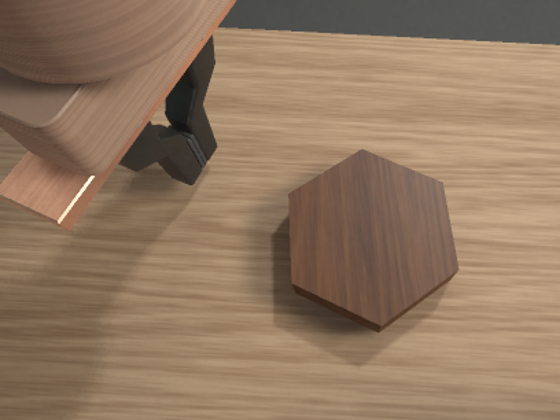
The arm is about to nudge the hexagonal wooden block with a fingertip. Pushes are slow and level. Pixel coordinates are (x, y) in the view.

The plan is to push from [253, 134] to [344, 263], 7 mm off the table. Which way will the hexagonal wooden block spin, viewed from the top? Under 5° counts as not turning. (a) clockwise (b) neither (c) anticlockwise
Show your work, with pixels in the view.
In the view, it goes mostly down.
The center of mass is at [369, 237].
The push's line passes left of the center of mass.
Pushing down, left of the center of mass, turns it counterclockwise.
Answer: c
